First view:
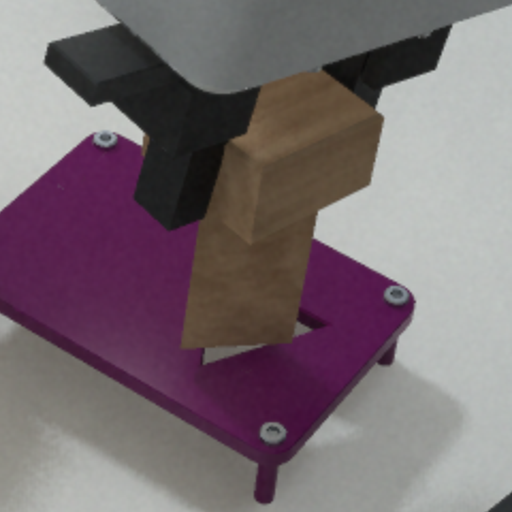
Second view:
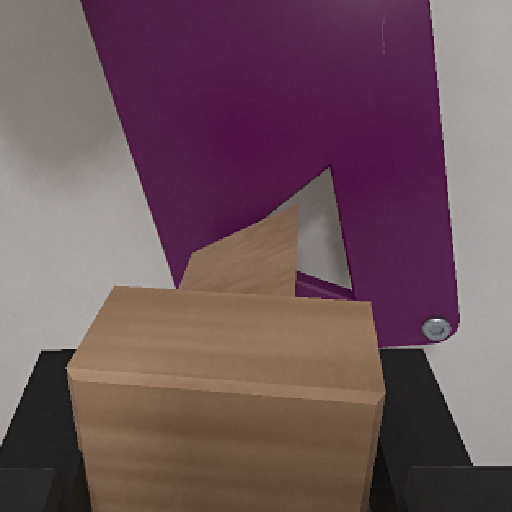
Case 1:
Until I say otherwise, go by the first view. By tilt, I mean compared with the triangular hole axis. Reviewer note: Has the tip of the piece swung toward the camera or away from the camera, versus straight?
The tip has swung 5° toward the camera.
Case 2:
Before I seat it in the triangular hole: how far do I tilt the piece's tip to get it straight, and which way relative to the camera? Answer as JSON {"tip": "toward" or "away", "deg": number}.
{"tip": "away", "deg": 5}
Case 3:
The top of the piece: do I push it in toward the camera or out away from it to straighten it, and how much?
In toward the camera, 5 degrees
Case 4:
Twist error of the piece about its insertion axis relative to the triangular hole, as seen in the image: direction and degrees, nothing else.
clockwise 14°
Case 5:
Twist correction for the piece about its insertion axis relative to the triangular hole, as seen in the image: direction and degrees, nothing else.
counterclockwise 14°
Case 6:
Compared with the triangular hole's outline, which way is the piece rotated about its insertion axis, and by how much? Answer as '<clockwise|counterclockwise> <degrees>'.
clockwise 14
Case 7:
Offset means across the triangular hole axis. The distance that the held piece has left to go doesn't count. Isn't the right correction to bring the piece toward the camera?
No
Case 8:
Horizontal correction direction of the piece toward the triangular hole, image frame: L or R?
R
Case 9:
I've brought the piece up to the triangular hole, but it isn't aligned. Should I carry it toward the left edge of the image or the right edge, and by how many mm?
The right edge, 4.4 mm
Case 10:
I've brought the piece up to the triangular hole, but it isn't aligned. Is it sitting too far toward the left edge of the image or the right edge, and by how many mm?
The left edge, 4.4 mm
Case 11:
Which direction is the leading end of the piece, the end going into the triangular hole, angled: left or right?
left
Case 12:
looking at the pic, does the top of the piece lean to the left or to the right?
right
